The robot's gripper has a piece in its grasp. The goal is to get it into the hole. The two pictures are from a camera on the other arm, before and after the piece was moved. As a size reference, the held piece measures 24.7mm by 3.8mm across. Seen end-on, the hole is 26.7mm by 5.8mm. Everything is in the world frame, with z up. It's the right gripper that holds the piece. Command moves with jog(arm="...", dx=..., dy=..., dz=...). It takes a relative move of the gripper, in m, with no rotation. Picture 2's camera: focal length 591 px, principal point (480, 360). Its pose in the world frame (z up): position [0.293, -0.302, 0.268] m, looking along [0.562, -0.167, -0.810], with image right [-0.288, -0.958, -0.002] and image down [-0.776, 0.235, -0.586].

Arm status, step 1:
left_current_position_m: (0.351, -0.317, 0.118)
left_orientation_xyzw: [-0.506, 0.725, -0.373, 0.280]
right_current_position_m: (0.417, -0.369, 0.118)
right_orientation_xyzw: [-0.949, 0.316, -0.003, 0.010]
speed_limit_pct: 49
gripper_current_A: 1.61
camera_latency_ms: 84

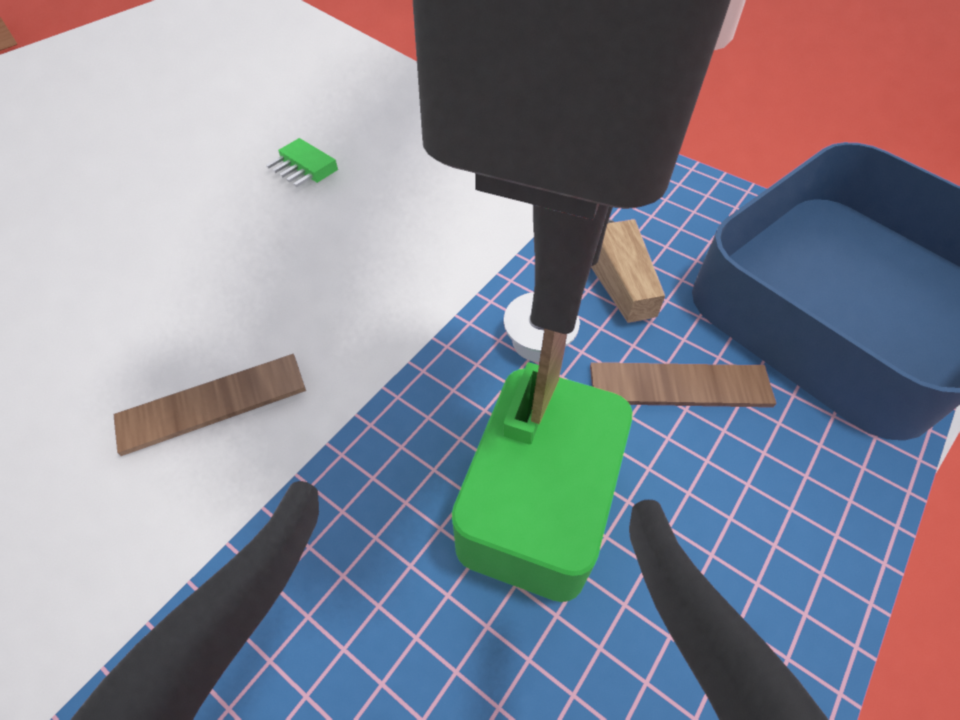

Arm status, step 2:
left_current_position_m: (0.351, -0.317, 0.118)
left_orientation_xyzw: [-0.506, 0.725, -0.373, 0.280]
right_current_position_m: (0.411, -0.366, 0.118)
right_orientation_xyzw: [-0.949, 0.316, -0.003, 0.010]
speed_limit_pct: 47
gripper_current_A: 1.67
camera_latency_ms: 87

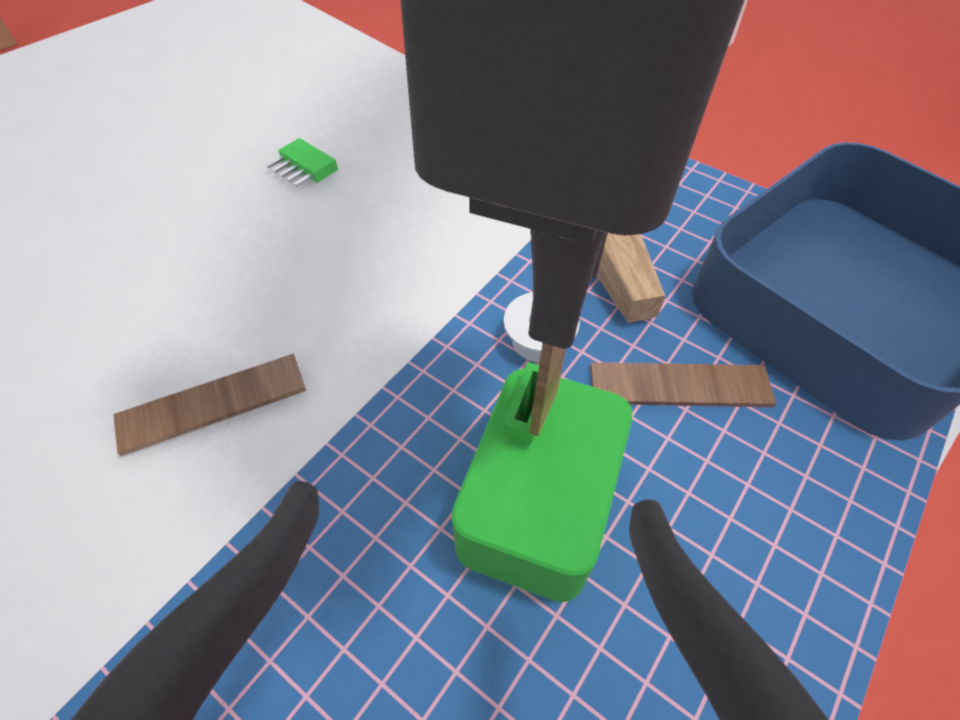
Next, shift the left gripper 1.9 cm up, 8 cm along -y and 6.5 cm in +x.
jog(arm="left", dx=0.065, dy=-0.080, dz=0.019)
